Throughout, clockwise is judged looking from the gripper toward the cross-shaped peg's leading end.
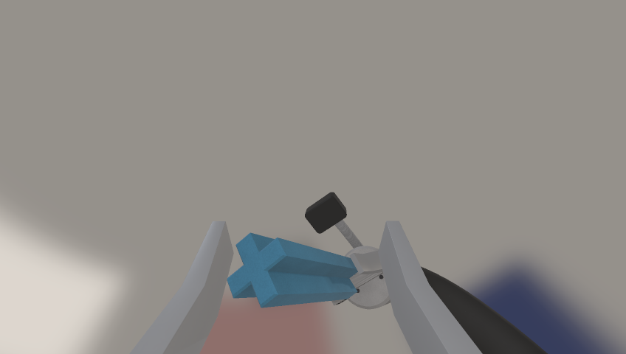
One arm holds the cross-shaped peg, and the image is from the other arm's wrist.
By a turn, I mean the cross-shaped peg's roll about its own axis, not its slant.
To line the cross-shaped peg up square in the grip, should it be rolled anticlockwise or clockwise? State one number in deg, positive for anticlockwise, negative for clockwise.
5
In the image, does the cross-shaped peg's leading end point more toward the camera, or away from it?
Toward
